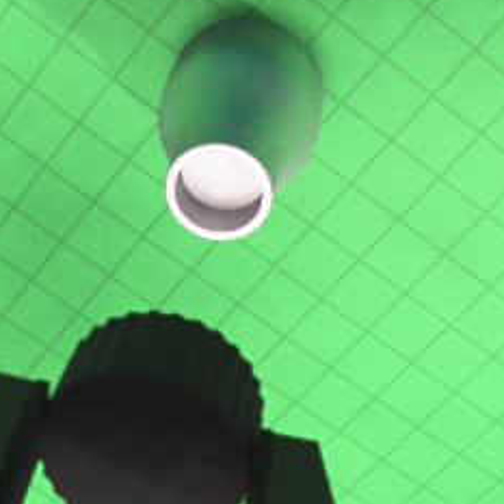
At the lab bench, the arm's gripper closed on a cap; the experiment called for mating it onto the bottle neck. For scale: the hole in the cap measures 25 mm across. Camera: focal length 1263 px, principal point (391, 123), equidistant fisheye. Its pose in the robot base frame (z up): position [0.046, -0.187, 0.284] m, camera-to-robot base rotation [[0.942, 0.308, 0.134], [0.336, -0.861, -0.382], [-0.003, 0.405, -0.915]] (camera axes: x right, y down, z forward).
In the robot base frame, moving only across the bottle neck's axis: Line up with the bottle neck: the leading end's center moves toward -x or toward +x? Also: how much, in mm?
+x, 0.5 mm
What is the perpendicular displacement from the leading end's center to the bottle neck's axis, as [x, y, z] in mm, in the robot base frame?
[0.5, -12.3, 0.0]
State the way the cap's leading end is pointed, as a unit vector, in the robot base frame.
[0.05, -0.03, -1.00]
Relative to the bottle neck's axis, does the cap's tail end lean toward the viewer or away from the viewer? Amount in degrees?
toward, 2.0°
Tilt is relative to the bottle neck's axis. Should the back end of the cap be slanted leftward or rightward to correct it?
It should be slanted rightward.
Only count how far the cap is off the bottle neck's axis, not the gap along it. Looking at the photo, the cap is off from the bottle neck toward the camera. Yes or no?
Yes
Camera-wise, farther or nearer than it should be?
Nearer
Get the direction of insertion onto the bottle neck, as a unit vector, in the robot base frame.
[0.00, 0.00, -1.00]
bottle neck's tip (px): (218, 193)
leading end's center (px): (163, 398)
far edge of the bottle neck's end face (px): (206, 237)
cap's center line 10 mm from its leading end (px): (150, 437)
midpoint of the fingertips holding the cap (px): (149, 438)
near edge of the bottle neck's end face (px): (231, 147)
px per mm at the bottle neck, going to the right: 4.7
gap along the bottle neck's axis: 89.1 mm
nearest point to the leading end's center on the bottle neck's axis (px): (147, 459)
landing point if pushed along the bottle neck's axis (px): (232, 142)
